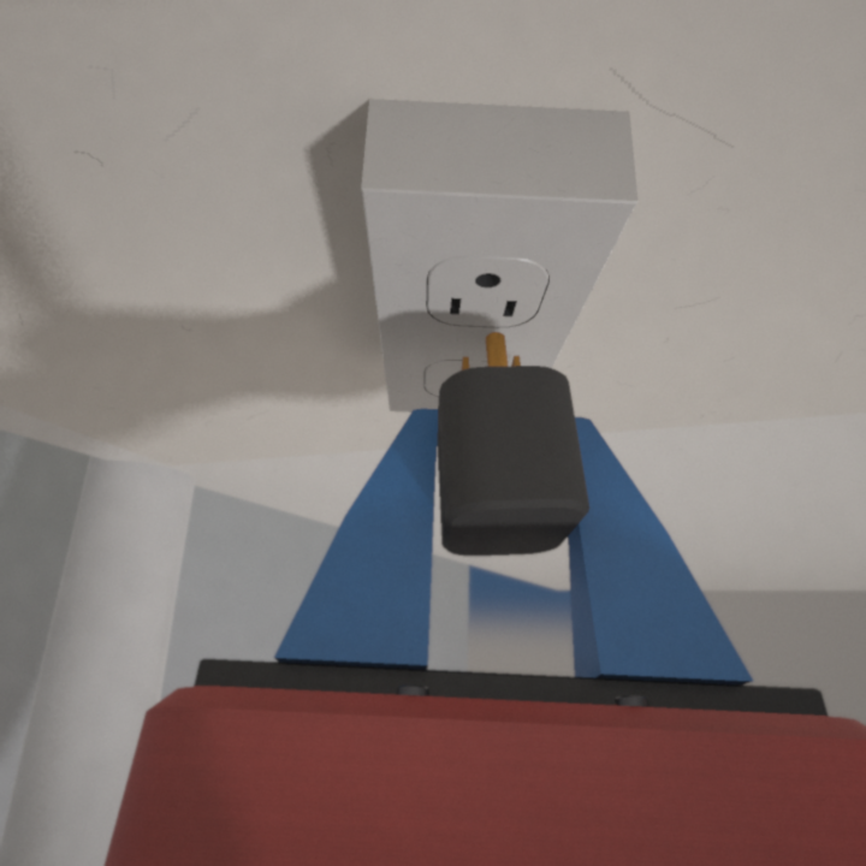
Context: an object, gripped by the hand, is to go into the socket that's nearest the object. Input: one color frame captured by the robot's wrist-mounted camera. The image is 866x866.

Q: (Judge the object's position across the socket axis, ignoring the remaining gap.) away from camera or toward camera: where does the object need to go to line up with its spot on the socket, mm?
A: toward camera, 15.0 mm
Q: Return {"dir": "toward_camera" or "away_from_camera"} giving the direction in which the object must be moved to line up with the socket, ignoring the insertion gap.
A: {"dir": "toward_camera"}
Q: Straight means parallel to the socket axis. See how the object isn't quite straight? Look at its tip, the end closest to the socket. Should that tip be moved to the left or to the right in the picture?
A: Right
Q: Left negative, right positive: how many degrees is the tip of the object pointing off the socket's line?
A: -5°
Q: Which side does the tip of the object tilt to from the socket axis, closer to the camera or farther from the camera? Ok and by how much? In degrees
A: 7° farther
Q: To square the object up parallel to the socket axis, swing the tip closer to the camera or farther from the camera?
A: Closer
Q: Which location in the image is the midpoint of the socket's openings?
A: (485, 295)
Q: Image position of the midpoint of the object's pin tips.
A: (492, 350)
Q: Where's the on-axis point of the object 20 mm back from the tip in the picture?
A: (499, 423)
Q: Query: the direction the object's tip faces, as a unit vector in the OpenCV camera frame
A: [-0.04, -0.90, 0.44]
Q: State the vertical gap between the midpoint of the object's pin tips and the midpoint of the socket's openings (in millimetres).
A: 6.1
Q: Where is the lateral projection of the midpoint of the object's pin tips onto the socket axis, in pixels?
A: (484, 319)
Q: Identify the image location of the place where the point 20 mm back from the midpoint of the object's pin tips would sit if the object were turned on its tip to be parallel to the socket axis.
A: (491, 427)
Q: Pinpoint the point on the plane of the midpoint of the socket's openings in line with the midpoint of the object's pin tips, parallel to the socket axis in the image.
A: (492, 328)
